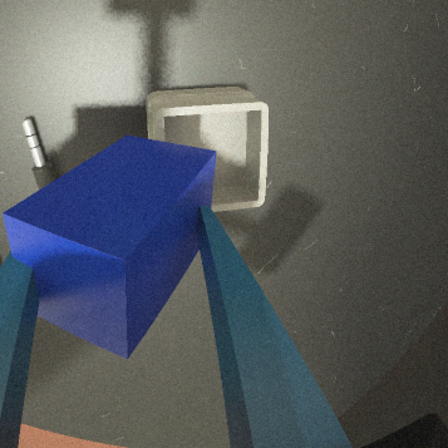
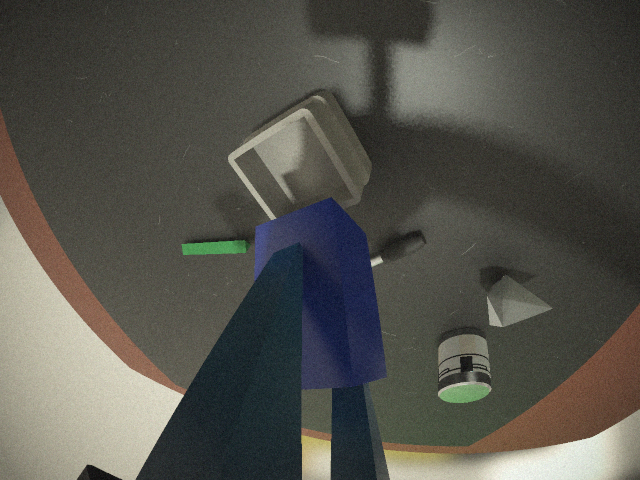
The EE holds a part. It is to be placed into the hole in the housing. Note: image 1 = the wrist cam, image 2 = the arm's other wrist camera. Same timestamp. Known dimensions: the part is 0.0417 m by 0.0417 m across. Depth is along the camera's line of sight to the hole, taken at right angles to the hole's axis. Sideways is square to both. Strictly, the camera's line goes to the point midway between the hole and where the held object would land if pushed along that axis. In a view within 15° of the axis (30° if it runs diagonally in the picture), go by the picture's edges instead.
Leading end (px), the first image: (168, 185)
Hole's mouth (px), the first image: (214, 161)
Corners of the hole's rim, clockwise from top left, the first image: (163, 116), (261, 110), (258, 200), (168, 209)
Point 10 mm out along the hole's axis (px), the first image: (219, 168)
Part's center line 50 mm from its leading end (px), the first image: (109, 246)
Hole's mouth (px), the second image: (291, 177)
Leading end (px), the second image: (313, 230)
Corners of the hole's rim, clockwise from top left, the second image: (233, 159), (304, 116), (353, 197), (282, 226)
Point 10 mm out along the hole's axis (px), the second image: (284, 185)
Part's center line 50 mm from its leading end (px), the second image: (321, 328)
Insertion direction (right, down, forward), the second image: [0.24, -0.62, 0.75]
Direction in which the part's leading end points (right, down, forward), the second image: [-0.08, -0.89, 0.45]
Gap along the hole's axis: 16.9 mm
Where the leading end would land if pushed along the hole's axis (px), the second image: (321, 212)
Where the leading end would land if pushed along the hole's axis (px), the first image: (164, 172)
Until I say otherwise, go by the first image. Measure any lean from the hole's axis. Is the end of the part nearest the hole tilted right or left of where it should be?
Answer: right
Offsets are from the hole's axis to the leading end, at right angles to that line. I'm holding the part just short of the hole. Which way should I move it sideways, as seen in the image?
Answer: Right.
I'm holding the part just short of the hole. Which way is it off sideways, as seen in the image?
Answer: Left.
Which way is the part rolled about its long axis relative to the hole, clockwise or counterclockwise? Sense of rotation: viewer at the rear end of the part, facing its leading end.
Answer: Clockwise
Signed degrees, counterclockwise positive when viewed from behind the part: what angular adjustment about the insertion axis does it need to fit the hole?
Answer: +4.7
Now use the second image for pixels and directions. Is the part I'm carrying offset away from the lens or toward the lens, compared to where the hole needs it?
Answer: It's offset away from the lens.
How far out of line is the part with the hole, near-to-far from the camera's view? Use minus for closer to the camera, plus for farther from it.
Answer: +10.4 mm
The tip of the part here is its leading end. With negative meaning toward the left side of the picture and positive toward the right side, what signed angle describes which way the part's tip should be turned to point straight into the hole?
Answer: +26.6°
